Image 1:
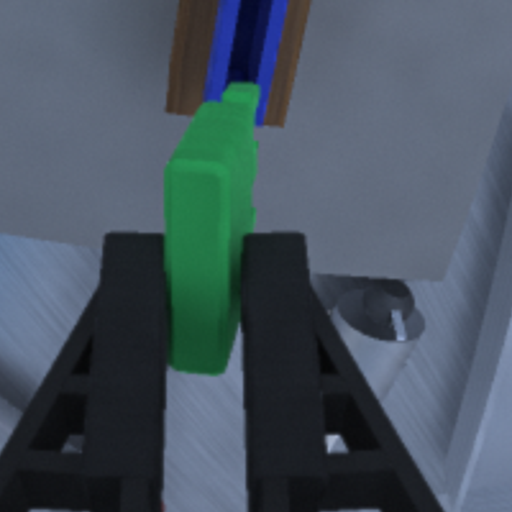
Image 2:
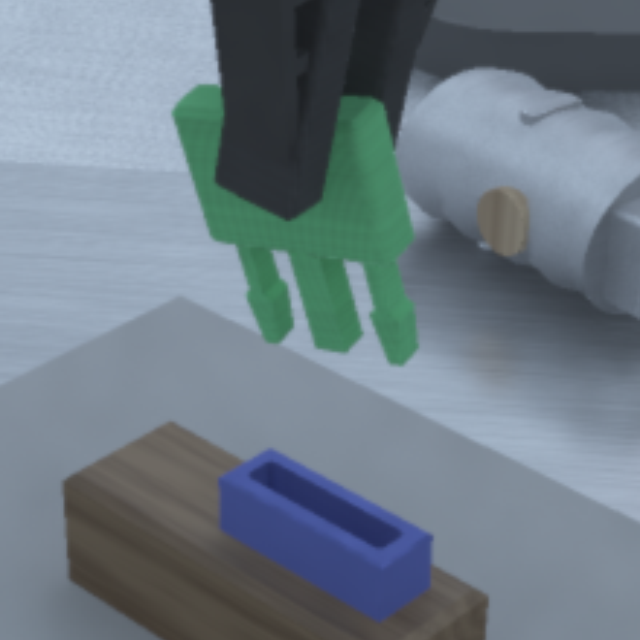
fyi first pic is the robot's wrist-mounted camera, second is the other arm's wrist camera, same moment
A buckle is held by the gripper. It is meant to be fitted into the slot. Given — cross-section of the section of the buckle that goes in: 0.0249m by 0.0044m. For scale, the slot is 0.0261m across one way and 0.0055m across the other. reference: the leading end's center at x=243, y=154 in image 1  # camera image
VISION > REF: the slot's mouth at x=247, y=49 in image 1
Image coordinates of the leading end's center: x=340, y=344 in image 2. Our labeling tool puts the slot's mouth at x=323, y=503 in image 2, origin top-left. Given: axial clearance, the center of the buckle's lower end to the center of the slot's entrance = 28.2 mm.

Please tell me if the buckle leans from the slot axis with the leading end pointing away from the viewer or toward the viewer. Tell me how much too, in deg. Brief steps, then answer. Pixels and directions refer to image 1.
Leading end at x=243, y=154
30 mm back along its center line: x=206, y=251
If it were straight, that would be at x=251, y=289
The difference has a component of 35.4 px toward the viewer
At about 6.16 px/mm, that's 35.4 / 6.16 = 5.7 mm
Its rear end leans asin(5.7 / 30) = 11° that way, so its leading end points away from the viewer
Final answer: 11° away
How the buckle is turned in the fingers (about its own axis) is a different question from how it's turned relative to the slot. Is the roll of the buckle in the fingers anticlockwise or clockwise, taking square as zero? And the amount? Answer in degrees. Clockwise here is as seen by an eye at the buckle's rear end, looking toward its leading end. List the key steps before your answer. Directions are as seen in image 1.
Across its leading end, its midline runs from x=229, y=153 to x=258, y=155
Square in the fingers, that would run from x=229, y=153 to x=258, y=155
So it's rolled about 0°
Final answer: 0°
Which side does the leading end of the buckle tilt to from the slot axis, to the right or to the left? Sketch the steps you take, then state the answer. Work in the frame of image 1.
Leading end at x=243, y=154
30 mm back along its center line: x=206, y=251
If it were straight, that would be at x=251, y=289
The difference has a component of 42.1 px to the left
At about 8.36 px/mm, that's 42.1 / 8.36 = 5.0 mm
Its rear end leans asin(5.0 / 30) = 10° that way, so its leading end points to the right
Final answer: Right
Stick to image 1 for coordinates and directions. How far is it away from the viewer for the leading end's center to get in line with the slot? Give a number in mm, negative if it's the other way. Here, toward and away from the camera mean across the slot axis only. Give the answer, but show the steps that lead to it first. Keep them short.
Image 1: leading end at x=243, y=154, slot at x=247, y=49
Image 2: leading end at x=340, y=344, slot at x=323, y=503
Let g be the gap along the axis, d the offset away from image 1's camera, and s the offset to the right in image 1
s ≈ -1.8 mm
In image 1 it looks 15.5 mm out along the axis: 0.46 g + 0.89 d + 0.01 s = 15.5
In image 2 it looks 21.2 mm out along the axis: 0.81 g - 0.28 d + 0.51 s = 21.2
Solving: g = 28.3 mm, d = 2.8 mm
Final answer: -2.8
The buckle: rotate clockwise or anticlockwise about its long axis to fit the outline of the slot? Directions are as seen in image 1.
Clockwise
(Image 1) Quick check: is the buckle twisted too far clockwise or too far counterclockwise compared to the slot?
counterclockwise
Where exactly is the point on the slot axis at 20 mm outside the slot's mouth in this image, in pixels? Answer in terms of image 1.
x=252, y=108
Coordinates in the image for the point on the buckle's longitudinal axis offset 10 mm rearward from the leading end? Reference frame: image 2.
x=322, y=282
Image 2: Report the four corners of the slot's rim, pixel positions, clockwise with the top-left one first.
x=244, y=475, x=270, y=459, x=406, y=533, x=380, y=550
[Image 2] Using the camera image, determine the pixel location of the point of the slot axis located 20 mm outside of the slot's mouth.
x=326, y=384
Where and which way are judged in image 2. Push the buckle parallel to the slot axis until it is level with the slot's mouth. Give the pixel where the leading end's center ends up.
x=335, y=516
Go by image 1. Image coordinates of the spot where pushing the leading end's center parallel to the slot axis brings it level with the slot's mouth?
x=238, y=64
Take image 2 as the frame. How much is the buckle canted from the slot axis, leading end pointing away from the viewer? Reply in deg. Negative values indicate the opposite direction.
+3
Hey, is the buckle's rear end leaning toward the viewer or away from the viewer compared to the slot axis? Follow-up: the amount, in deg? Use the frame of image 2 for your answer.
3° toward
